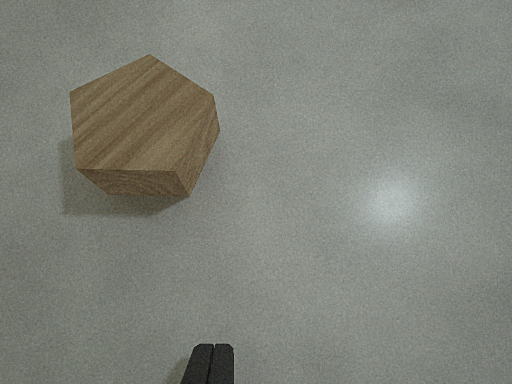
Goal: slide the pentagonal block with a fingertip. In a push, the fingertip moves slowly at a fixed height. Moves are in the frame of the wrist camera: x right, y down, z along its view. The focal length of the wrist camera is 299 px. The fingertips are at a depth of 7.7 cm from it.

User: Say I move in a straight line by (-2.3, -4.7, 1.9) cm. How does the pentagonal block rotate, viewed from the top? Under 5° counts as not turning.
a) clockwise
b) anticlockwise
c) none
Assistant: c

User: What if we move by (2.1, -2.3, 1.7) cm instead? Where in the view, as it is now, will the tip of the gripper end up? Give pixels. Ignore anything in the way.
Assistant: (287, 247)
